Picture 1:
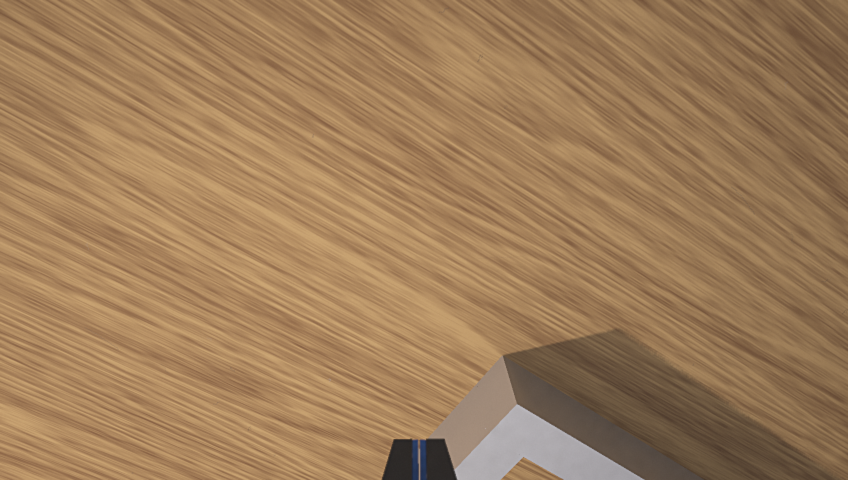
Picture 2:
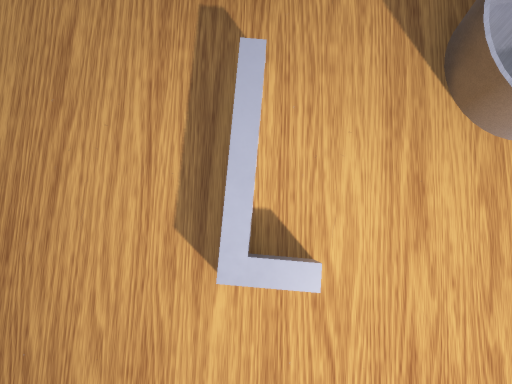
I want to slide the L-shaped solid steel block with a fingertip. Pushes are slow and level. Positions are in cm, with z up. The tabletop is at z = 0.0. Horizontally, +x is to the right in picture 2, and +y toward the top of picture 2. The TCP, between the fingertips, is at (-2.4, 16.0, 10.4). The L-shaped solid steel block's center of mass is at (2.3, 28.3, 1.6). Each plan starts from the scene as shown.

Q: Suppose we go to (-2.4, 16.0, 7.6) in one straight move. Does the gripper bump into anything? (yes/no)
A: no

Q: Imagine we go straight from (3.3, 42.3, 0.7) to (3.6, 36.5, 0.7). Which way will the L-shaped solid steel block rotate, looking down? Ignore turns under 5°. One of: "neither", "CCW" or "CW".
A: neither

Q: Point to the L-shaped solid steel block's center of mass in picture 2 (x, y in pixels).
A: (251, 184)
